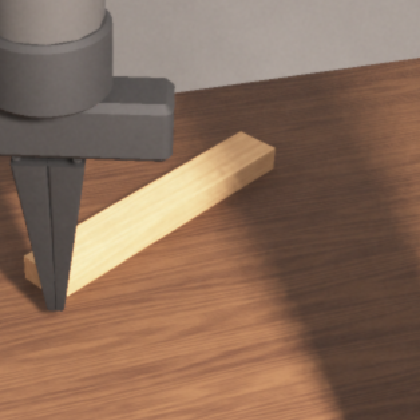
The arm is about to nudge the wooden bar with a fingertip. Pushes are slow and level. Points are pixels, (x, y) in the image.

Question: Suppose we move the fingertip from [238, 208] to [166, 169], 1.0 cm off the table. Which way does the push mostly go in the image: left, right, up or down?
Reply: left

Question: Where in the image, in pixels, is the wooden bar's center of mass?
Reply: [157, 209]

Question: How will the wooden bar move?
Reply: It slides, and turns counterclockwise by about 25° (seen from above).
